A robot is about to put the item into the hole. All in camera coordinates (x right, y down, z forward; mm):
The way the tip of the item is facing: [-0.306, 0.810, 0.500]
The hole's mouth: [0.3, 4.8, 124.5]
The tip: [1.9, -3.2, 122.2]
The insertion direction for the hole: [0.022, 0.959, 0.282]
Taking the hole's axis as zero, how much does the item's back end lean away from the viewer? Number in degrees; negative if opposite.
-15
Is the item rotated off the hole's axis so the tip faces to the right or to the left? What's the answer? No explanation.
left
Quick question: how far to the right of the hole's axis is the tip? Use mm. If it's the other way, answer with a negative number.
2
